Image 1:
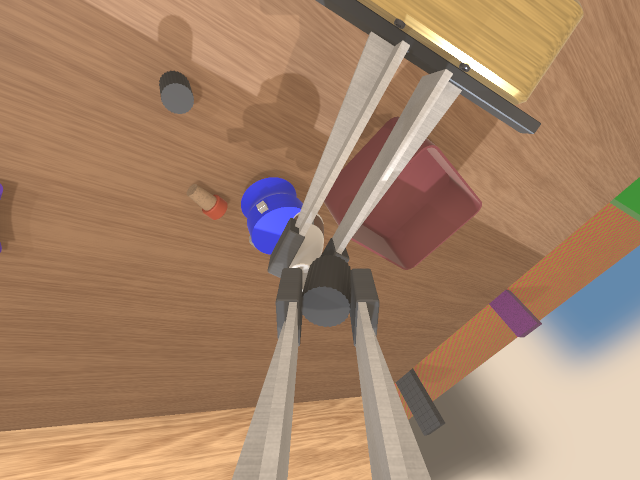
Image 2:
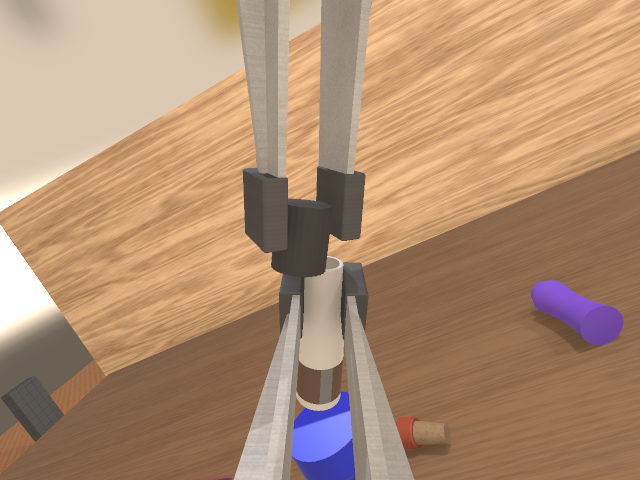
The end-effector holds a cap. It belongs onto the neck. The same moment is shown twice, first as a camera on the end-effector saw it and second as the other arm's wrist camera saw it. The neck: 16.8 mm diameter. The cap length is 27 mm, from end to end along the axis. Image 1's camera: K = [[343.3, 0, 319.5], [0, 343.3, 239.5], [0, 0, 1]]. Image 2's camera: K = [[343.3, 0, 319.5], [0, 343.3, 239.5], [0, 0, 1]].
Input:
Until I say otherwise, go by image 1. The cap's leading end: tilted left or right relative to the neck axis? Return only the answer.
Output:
right

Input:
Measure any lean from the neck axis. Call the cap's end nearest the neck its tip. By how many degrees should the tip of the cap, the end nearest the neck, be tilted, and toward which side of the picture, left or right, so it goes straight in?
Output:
6.4° to the left
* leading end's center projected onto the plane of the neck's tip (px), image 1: [330, 272]
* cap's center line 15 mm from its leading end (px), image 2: [302, 231]
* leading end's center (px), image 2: [298, 267]
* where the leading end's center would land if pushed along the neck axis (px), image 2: [298, 271]
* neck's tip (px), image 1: [302, 278]
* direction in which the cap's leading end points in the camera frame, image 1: [0.11, -0.46, 0.88]
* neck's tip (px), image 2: [324, 262]

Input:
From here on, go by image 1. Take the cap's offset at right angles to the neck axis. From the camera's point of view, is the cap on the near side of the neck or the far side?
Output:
The near side.

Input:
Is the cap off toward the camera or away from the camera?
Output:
toward the camera

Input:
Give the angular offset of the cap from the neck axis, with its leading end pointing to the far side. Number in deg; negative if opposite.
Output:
-3.5
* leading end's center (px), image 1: [330, 274]
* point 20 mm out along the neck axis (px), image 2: [326, 218]
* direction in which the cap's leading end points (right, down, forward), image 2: [-0.11, 0.97, 0.24]
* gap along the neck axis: 1.8 mm
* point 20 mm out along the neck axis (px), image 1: [300, 300]

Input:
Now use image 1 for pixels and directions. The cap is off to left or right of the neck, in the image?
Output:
Right

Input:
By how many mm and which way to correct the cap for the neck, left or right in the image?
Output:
14.0 mm left

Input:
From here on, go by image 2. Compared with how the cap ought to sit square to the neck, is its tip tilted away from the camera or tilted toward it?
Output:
Toward it

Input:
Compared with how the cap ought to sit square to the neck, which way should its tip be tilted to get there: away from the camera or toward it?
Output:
Away from the camera

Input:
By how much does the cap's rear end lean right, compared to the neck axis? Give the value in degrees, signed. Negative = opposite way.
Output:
+4.1

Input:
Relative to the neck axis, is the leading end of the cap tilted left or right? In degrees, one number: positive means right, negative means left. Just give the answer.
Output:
-4.1

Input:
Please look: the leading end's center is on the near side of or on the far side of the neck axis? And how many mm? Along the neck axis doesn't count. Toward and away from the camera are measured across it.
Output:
near side, 9.8 mm

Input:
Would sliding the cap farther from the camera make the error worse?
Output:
No
